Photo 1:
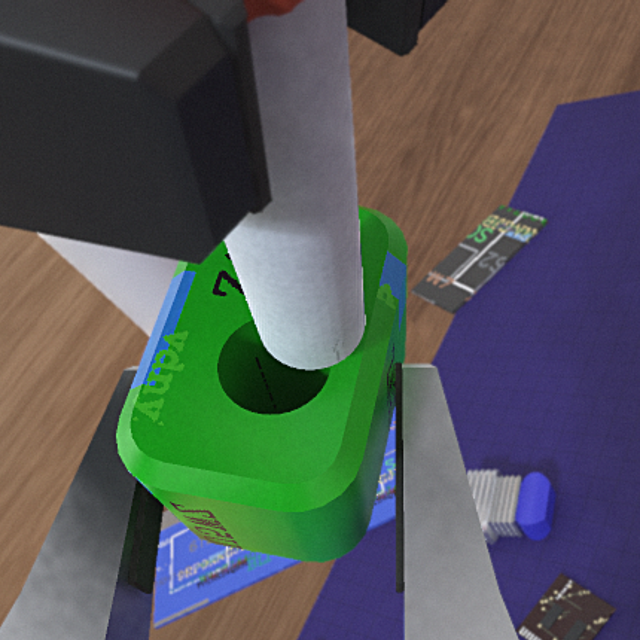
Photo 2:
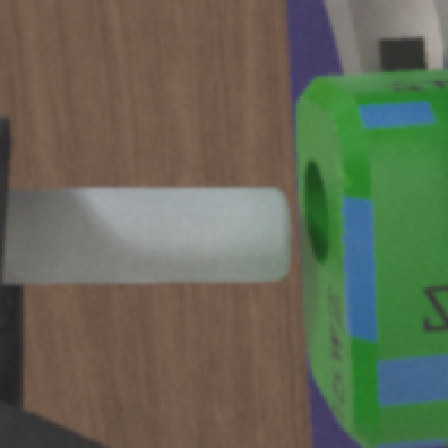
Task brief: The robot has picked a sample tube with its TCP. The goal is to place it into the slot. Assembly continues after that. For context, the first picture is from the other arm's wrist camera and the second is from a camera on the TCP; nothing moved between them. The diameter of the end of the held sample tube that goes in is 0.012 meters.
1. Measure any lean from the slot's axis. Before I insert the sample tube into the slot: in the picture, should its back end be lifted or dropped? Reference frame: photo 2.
Dropped
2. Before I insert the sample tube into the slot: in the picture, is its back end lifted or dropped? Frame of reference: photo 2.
Lifted
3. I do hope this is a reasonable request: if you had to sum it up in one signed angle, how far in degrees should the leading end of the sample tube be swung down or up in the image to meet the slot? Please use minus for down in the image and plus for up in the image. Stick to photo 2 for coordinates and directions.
+4°
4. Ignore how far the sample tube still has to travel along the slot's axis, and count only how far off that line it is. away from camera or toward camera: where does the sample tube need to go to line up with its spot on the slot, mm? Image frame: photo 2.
toward camera, 5.0 mm
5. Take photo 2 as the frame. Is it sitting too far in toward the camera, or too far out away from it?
Too far out away from it
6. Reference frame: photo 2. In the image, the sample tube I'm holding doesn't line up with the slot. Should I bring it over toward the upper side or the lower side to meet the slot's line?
upper
